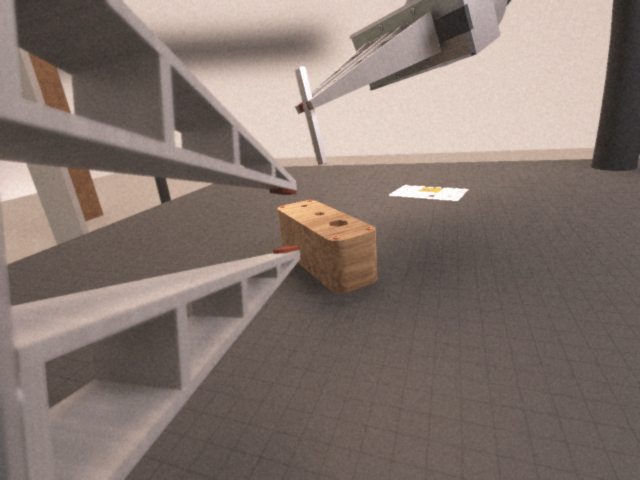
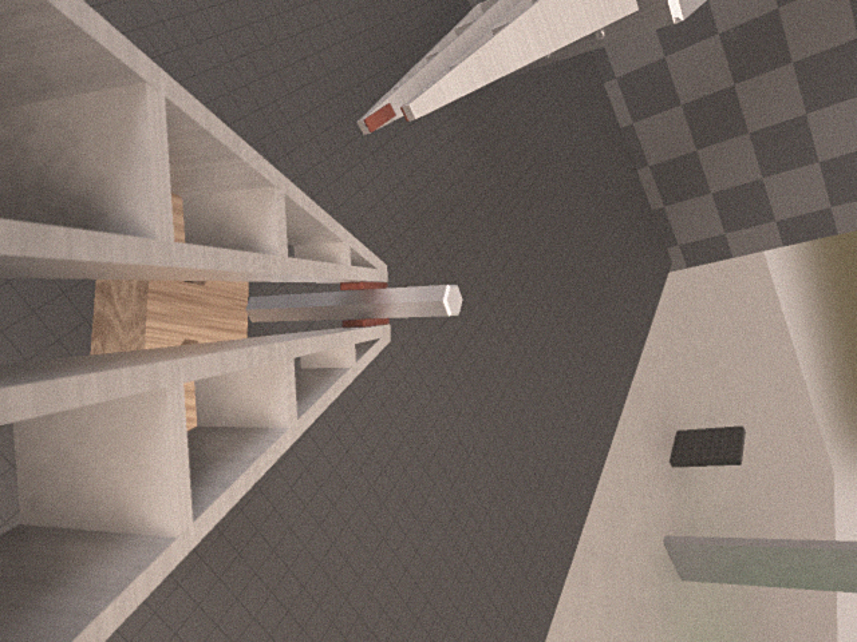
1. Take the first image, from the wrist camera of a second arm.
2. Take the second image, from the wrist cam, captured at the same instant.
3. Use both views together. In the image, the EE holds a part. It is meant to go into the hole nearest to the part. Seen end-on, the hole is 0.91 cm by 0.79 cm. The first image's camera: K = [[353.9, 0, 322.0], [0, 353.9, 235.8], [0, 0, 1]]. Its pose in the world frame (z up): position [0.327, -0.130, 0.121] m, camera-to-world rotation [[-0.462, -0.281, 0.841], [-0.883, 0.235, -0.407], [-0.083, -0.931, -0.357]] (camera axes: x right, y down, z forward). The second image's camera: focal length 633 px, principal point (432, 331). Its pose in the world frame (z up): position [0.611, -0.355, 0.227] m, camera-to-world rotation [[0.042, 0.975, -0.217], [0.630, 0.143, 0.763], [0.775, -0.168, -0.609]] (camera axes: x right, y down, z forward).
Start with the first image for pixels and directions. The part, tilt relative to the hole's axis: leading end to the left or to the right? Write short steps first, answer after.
Leading end at (322, 164)
50 mm back along its center line: (305, 94)
If it were straight, that would be at (316, 91)
The difference has a component of 11.2 px to the left
At about 1.43 px/mm, that's 11.2 / 1.43 = 7.8 mm
Its rear end leans asin(7.8 / 50) = 9° that way, so its leading end points to the right
Answer: right
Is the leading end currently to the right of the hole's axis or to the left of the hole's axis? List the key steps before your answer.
Leading end at (322, 164), hole at (319, 213)
Gap along the axis ≈ 39.2 mm
Pushed straight in, it lands at (326, 214)
Its miss has a component of 6.9 px to the right
Scale that way ≈ 1.27 px/mm
Offset = 6.9 / 1.27 = 5.4 mm
Answer: right
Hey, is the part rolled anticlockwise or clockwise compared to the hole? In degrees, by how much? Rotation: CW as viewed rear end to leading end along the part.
anticlockwise, 13°
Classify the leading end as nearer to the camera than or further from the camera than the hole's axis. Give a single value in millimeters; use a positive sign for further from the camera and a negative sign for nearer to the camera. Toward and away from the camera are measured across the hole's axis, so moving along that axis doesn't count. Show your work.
The first image: leading end at (322, 164), hole at (319, 213)
The second image: leading end at (255, 309), hole at (190, 351)
Let g be the gap along the axis, d the offset away from the first image's camera, and s the offset to the right in the first image
s ≈ 5.5 mm
In the first image it looks 36.3 mm out along the axis: 0.96 g + 0.3 d = 36.3
In the second image it looks 20.0 mm out along the axis: 0.53 g - 0.62 d - 0.58 s = 20.0
Solving: g = 39.1 mm, d = -4.0 mm
Answer: -4.0
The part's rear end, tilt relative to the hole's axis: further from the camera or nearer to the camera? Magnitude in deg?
further, 5°
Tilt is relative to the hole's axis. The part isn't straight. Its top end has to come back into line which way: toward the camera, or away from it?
toward
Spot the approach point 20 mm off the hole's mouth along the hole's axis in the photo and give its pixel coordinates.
(317, 189)
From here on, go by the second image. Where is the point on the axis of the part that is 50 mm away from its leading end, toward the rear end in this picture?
(395, 302)
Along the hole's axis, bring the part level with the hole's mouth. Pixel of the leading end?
(182, 332)
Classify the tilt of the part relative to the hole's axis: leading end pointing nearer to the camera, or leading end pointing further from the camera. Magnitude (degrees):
nearer, 2°
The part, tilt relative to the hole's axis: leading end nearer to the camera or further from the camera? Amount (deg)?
nearer, 2°
